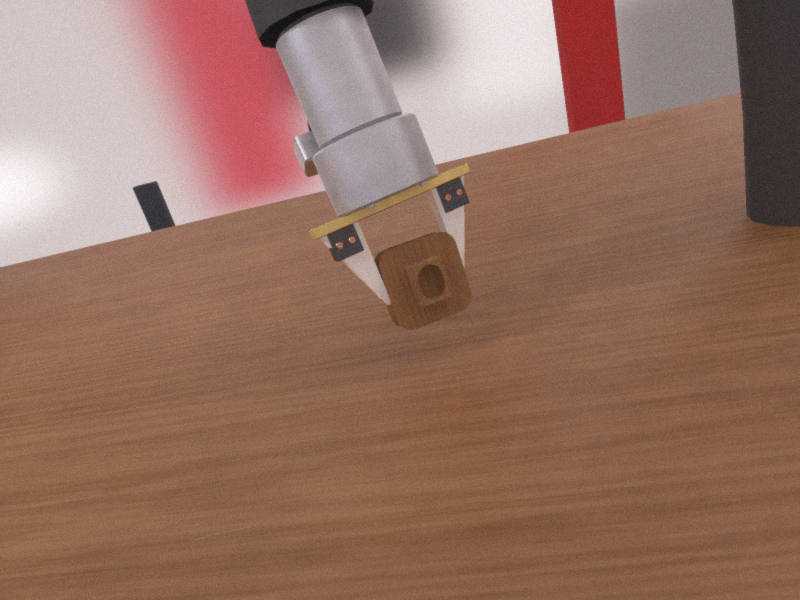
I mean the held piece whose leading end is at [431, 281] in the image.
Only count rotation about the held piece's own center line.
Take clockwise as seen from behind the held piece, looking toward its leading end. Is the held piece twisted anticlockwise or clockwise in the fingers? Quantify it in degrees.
5 deg anticlockwise
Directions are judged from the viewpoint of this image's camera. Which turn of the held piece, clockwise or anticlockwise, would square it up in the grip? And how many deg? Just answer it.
5 deg anticlockwise
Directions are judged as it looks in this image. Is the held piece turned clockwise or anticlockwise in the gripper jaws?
clockwise
